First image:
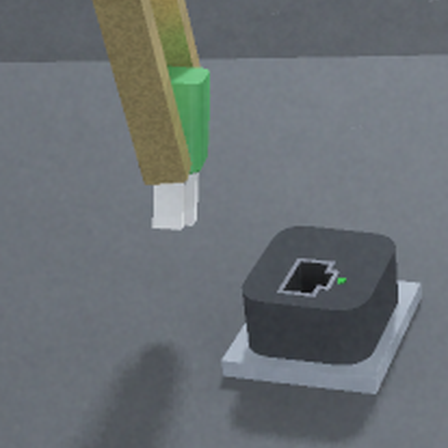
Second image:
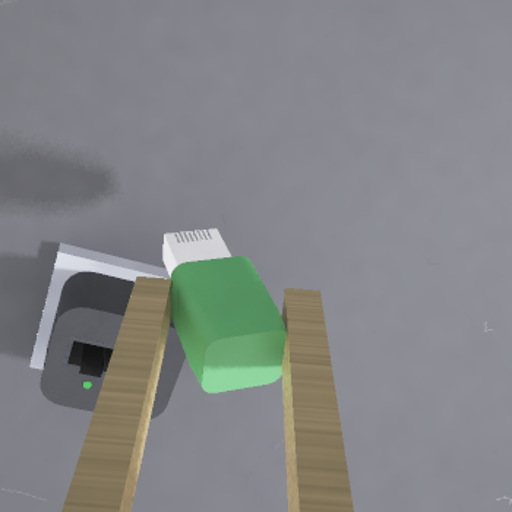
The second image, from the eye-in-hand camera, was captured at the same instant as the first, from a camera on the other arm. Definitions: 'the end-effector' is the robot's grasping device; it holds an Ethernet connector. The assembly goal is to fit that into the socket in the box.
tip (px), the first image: (171, 221)
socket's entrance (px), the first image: (306, 277)
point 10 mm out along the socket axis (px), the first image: (303, 242)
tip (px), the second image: (189, 243)
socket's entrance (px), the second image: (95, 357)
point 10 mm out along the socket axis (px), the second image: (92, 384)
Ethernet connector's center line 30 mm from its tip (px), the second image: (232, 335)
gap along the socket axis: 3.4 mm
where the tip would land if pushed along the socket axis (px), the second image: (188, 235)
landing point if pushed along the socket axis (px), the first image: (173, 232)
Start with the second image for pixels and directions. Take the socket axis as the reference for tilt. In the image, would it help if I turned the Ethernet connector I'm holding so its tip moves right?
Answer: Yes
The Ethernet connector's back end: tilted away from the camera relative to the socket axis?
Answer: yes
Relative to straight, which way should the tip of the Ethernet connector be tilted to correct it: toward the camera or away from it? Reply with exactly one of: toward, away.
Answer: away
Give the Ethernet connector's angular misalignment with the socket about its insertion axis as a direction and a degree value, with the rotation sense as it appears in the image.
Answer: anticlockwise 15 deg
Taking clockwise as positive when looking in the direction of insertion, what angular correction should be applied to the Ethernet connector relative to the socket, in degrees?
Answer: 15°
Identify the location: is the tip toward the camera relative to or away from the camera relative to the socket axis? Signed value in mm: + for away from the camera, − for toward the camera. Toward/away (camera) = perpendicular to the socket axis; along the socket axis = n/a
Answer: -33.7
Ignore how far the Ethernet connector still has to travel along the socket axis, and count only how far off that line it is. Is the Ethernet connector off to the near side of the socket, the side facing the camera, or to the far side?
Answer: near
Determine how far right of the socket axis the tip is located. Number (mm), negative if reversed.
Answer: 20.4
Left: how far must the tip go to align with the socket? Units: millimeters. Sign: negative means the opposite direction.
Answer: 20.4
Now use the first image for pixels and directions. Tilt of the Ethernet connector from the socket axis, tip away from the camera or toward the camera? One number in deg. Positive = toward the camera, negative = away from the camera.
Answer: 12
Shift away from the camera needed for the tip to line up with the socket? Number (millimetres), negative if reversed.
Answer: -26.8
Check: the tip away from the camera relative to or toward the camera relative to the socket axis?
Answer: away
